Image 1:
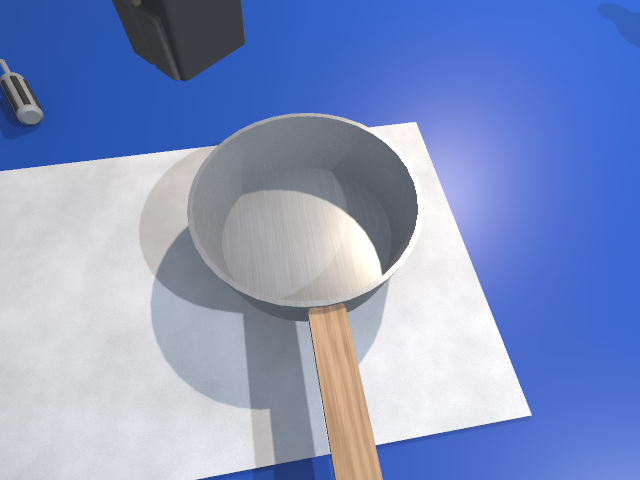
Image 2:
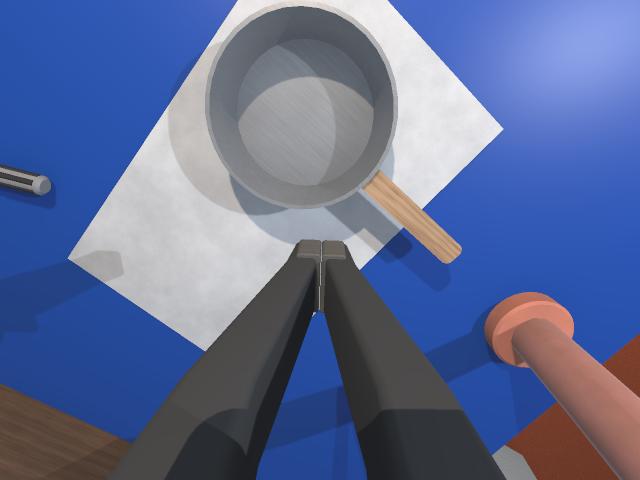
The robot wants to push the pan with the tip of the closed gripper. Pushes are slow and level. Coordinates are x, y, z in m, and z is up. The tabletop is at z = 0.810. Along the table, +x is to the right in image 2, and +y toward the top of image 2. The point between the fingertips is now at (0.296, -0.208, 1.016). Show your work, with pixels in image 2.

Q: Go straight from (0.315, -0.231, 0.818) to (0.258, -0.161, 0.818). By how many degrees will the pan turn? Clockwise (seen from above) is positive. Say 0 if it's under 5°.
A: Center of mass: (309, 122)
Path: (342, 208) to (285, 136)
Looking along the push, its line passes 0.027 m left of the center of mass.
Pushing on the left turns it clockwise.
Answer: 36
